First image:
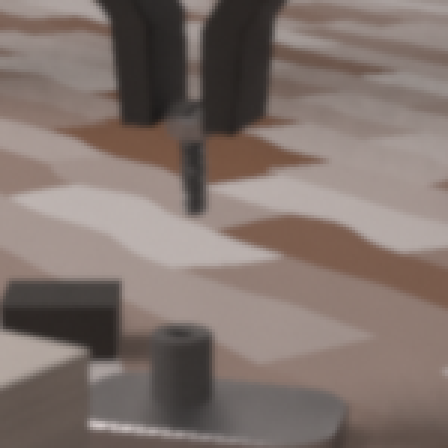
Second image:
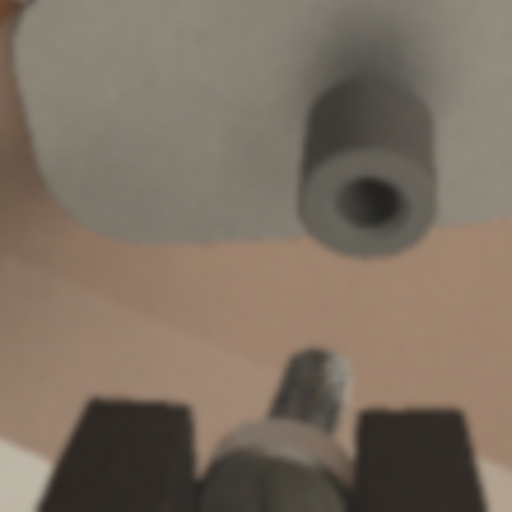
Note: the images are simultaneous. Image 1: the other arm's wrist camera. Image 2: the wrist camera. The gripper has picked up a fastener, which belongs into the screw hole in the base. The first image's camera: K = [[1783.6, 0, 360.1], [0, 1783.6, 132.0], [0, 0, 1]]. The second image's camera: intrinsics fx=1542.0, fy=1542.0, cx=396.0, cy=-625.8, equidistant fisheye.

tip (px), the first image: (195, 210)
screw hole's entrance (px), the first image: (182, 331)
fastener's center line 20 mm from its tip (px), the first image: (192, 116)
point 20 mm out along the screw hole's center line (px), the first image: (183, 230)
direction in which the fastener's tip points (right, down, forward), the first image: [-0.02, 0.88, 0.47]
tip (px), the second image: (319, 374)
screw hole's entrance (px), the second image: (367, 208)
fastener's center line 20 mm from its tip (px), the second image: (275, 502)
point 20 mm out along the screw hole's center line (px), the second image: (362, 352)
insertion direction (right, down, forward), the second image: [0.00, -0.06, 1.00]
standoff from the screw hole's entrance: 24.5 mm
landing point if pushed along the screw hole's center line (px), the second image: (331, 194)
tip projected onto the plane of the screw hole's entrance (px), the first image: (193, 335)
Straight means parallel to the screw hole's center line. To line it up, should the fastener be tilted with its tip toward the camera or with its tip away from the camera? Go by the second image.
Tilt it 16° with its tip toward the camera.
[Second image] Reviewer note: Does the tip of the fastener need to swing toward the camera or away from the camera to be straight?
The tip needs to swing 16° toward the camera.
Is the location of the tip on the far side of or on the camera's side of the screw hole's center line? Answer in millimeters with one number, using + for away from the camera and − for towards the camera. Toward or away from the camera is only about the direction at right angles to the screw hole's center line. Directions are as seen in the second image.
-1.3
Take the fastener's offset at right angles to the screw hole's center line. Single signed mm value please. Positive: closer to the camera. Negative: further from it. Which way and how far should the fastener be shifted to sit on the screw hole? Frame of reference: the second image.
-1.3
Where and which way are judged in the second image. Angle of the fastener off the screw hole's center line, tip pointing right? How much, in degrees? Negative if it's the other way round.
5
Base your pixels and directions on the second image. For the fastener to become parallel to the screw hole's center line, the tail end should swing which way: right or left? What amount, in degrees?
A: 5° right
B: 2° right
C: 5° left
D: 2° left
A
